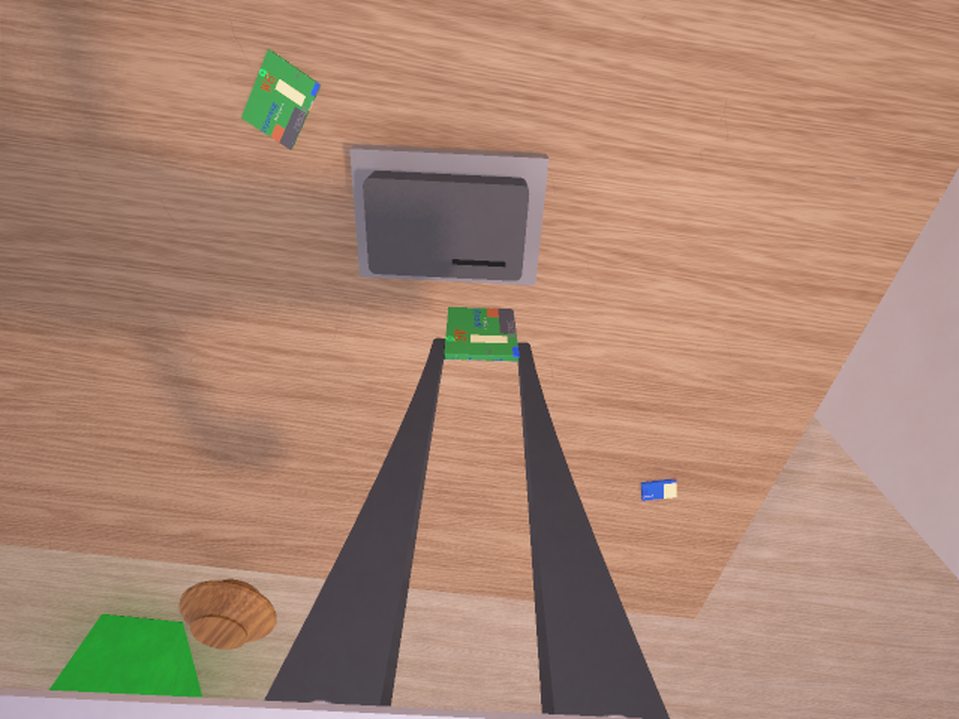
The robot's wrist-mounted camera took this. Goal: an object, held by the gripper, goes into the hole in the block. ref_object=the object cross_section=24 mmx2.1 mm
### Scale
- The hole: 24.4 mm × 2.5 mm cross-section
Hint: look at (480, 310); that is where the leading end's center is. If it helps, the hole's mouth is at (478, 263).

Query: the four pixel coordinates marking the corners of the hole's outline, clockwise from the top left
(452, 259), (506, 261), (505, 267), (451, 264)
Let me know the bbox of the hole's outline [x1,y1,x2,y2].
[451, 259, 506, 267]
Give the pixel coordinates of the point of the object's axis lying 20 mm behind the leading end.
(481, 338)
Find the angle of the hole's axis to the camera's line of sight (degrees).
20
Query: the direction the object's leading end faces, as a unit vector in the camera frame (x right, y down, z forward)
[-0.01, -0.56, 0.83]
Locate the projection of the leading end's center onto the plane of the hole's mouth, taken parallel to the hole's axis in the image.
(483, 263)
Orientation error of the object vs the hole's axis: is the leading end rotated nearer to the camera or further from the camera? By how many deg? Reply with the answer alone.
3 degrees nearer
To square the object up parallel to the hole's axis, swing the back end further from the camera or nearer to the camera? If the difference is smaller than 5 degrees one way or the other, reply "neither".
neither
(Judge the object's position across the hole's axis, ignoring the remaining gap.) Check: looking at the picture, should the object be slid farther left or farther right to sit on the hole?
Farther left
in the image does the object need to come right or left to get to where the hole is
left
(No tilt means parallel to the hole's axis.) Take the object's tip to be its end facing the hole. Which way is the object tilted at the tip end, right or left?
Left
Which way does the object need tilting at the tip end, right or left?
Right
